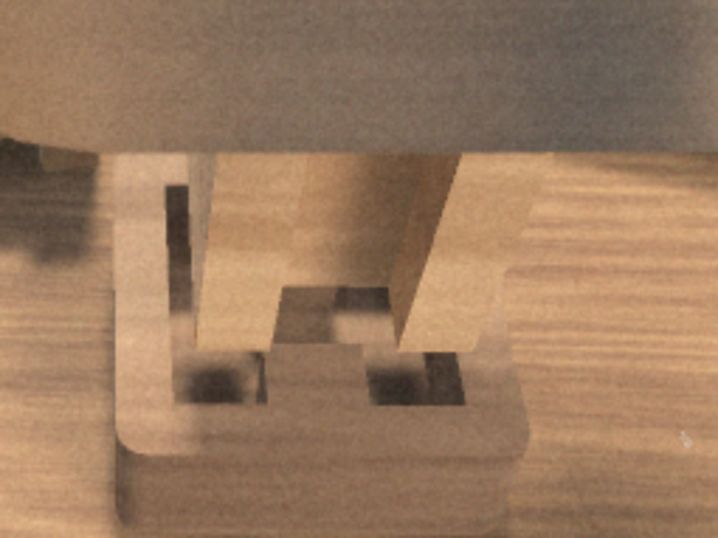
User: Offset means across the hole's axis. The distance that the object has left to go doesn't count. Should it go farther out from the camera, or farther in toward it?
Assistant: Farther in toward the camera, 1.2 mm.
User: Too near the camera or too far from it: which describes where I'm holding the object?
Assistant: Too far from it.
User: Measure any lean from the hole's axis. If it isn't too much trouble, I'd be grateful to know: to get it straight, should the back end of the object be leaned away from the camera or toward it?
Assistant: Away
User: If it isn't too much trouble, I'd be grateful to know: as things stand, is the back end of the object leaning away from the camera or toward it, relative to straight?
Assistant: Toward
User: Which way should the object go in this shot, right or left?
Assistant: It should go left.
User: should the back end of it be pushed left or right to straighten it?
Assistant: left
